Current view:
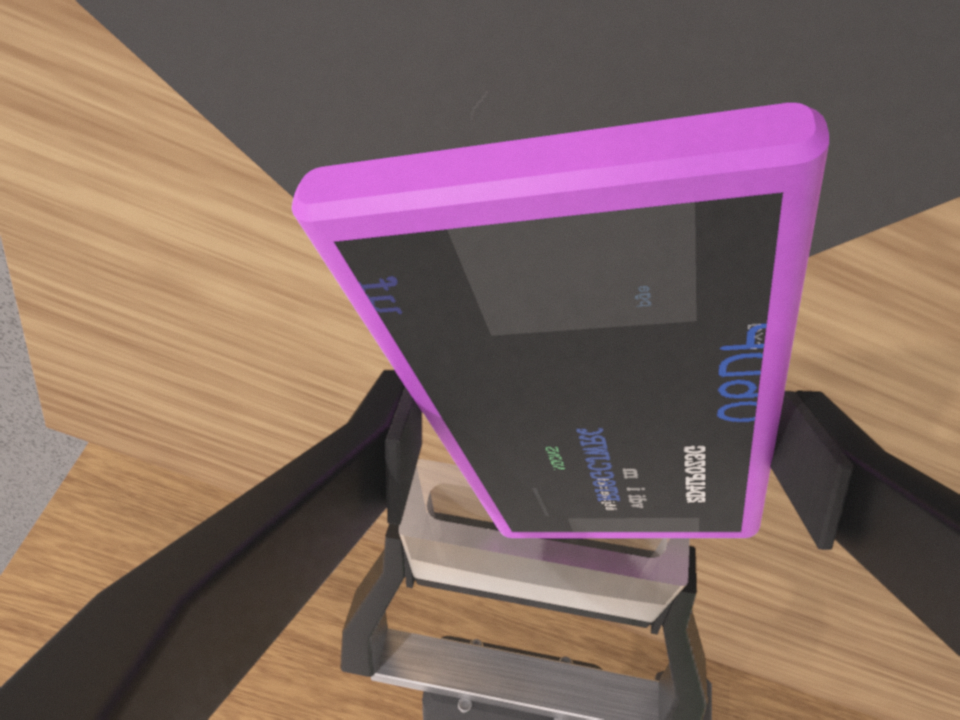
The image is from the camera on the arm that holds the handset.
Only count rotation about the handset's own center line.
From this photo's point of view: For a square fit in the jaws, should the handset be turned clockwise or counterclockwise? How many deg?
Counterclockwise, 1.1°
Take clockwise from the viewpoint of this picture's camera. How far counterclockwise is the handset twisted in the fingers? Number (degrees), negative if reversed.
-1.1
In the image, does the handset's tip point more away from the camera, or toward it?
Away
